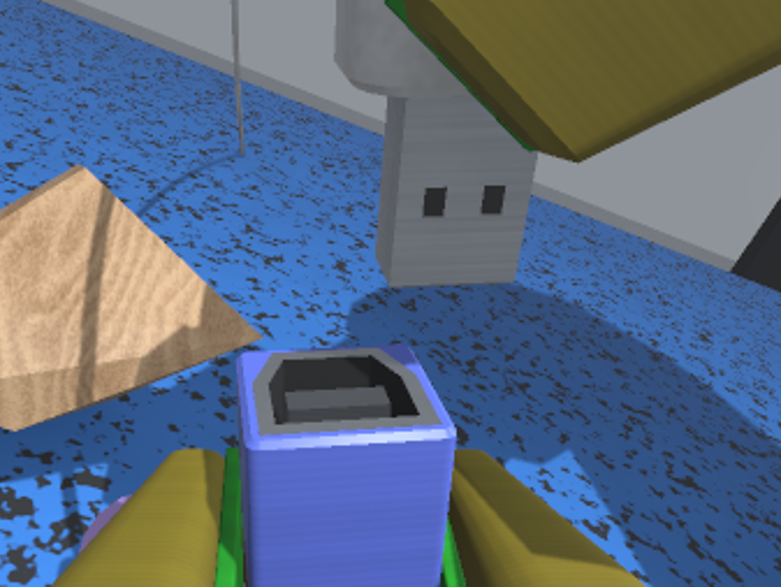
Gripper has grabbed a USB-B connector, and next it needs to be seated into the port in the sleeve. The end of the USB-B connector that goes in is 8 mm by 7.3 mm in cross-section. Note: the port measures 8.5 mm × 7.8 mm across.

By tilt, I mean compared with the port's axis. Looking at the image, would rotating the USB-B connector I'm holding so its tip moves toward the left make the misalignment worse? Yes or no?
Yes

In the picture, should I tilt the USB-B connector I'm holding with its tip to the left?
No

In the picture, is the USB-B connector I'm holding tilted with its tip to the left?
Yes

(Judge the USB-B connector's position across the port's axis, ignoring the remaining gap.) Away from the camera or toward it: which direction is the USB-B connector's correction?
Toward the camera.

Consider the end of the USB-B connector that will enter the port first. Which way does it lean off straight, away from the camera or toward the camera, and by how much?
Away from the camera, 5°

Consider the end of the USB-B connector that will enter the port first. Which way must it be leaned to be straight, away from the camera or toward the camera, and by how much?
Toward the camera, 5°

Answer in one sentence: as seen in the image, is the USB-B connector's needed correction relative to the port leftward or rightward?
Its needed correction is leftward.

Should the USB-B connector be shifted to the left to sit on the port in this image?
Yes
